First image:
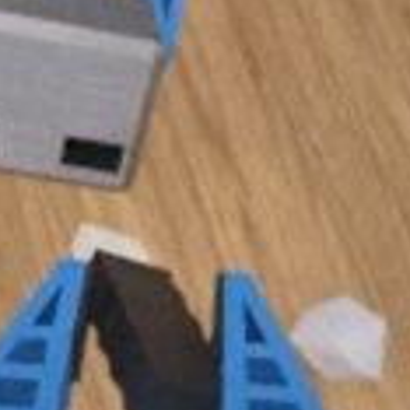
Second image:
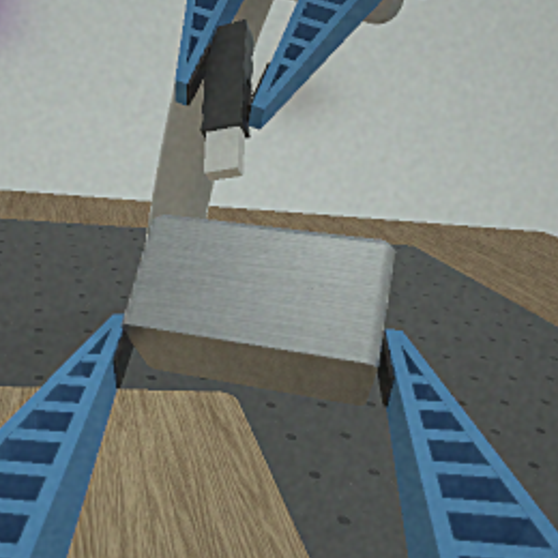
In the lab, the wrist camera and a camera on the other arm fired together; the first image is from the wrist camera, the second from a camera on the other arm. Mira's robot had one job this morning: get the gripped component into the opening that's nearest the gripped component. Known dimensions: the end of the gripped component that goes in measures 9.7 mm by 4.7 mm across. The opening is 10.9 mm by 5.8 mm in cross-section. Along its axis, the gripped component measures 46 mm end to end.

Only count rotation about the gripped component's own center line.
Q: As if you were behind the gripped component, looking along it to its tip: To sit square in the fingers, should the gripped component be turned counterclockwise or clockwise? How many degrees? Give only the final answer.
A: counterclockwise, 22 degrees

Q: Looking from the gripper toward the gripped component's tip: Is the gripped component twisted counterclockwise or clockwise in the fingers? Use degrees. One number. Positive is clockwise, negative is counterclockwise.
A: 22

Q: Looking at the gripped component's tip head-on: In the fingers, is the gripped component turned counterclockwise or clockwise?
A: counterclockwise

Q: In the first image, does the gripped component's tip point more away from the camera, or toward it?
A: away

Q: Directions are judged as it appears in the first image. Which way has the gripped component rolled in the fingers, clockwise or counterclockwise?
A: clockwise
